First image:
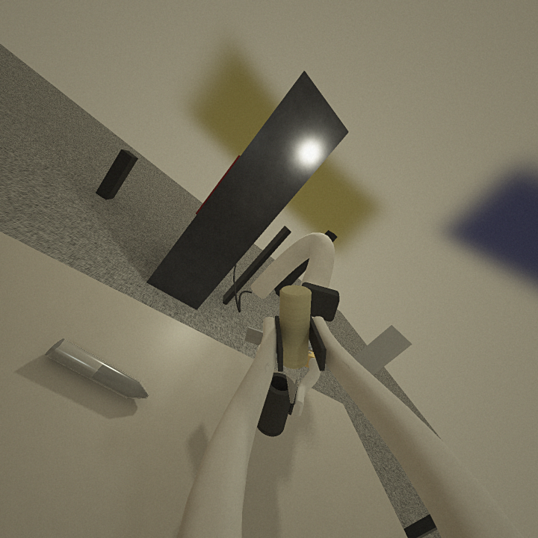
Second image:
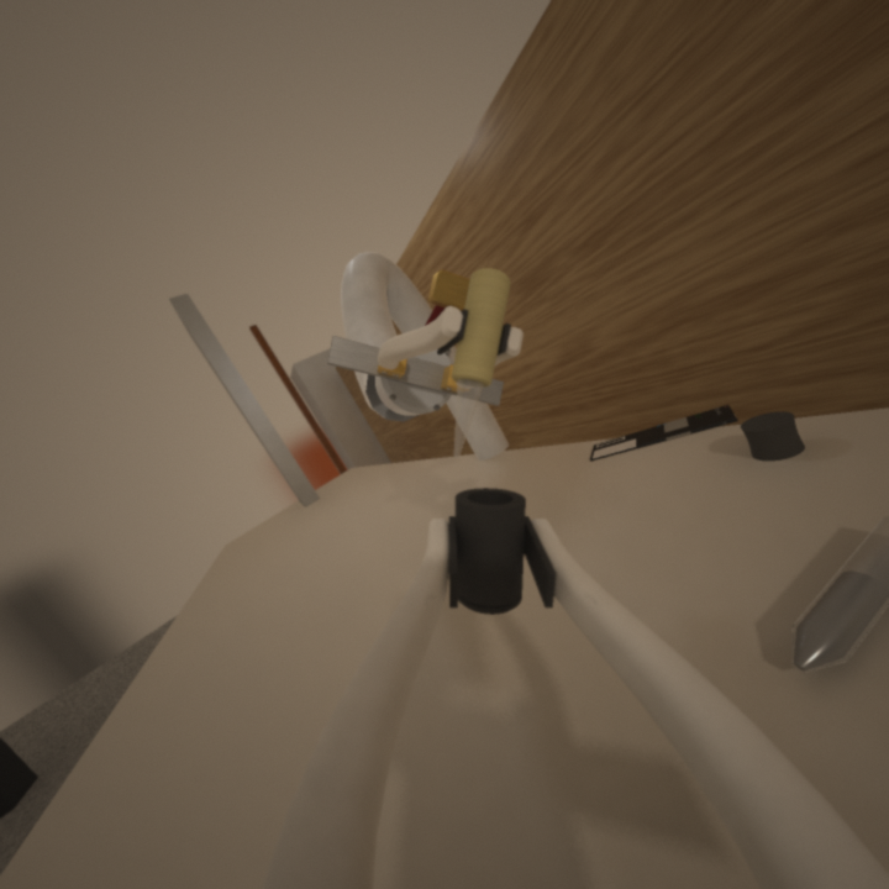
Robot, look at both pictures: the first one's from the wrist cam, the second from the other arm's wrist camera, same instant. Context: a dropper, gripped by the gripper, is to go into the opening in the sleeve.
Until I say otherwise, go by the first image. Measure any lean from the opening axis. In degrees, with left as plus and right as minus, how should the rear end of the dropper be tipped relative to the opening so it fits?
-10.9°

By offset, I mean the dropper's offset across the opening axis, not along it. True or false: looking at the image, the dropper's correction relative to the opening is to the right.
False

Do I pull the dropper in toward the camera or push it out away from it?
Push it out away from the camera, 25.9 mm.

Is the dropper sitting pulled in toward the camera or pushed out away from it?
Pulled in toward the camera, 25.9 mm.

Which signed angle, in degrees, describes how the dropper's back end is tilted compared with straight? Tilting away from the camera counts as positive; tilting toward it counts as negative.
-9.4°

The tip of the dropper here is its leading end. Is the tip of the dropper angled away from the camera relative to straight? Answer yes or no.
yes

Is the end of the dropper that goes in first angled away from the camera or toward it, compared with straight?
away
